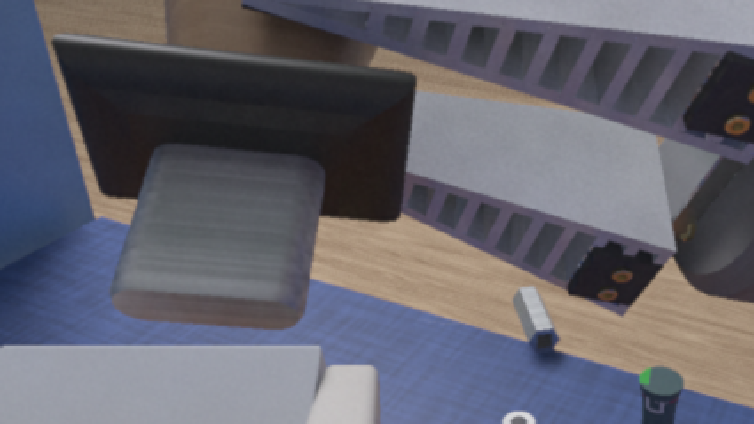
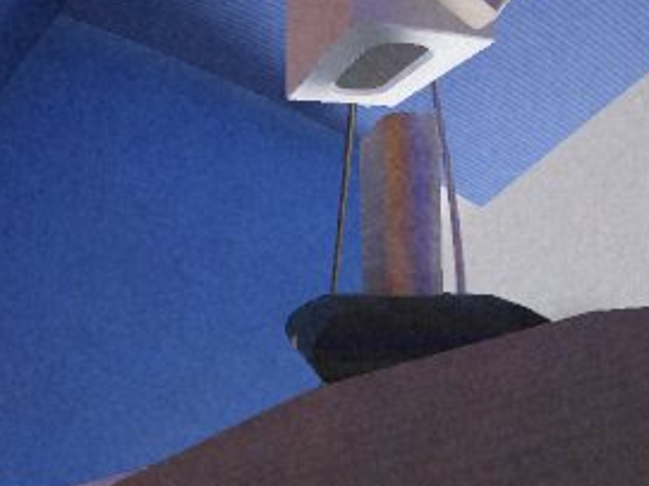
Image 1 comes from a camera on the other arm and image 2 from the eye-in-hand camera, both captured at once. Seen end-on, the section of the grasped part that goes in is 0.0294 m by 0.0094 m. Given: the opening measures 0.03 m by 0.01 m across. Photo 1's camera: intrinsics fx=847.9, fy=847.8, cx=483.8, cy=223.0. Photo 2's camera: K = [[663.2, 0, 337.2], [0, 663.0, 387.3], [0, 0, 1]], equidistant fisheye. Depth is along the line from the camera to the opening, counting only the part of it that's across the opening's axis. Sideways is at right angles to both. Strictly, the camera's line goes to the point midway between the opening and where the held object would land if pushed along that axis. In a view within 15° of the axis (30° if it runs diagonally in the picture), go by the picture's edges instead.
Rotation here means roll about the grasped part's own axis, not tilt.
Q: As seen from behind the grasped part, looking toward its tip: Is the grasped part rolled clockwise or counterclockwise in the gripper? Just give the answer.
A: clockwise
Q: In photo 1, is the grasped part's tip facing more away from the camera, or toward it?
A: toward
